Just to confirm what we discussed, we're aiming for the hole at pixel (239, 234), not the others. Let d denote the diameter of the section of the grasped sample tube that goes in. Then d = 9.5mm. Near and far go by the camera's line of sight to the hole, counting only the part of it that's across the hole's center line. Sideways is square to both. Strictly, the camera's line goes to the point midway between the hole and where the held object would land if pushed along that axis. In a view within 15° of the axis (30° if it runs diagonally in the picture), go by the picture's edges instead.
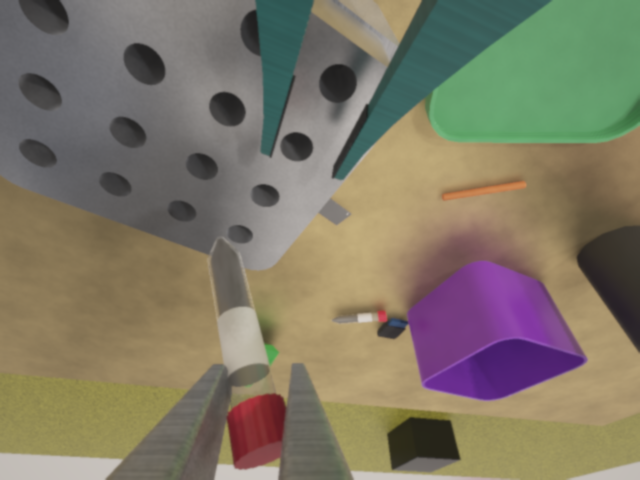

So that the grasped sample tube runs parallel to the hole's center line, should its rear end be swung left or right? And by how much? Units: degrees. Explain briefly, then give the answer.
Leading end at (220, 239)
50 mm back along its center line: (253, 397)
If it were straight, that would be at (169, 414)
The difference has a component of 76.8 px right
At about 4.93 px/mm, that's 76.8 / 4.93 = 15.6 mm
Its rear end leans asin(15.6 / 50) = 18° that way, so its leading end points left
So: left, 18 degrees
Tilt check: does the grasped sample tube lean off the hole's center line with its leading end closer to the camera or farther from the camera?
farther
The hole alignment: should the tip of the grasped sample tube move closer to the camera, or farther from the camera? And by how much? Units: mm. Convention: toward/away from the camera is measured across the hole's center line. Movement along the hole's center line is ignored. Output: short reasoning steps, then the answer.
Leading end at (220, 239), hole at (239, 234)
Gap along the axis ≈ 24.3 mm
Pushed straight in, it lands at (234, 190)
Its miss has a component of 40.6 px closer to the camera
Scale that way ≈ 1.89 px/mm
Offset = 40.6 / 1.89 = 21.5 mm
So: farther, 21.5 mm
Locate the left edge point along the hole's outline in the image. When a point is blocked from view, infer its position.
(226, 231)
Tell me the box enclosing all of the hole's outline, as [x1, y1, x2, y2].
[226, 225, 253, 243]
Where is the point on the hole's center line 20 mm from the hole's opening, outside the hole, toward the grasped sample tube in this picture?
(230, 273)
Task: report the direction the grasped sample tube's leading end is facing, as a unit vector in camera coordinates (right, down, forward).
[-0.34, -0.65, 0.68]
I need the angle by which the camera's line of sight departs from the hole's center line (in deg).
47 degrees
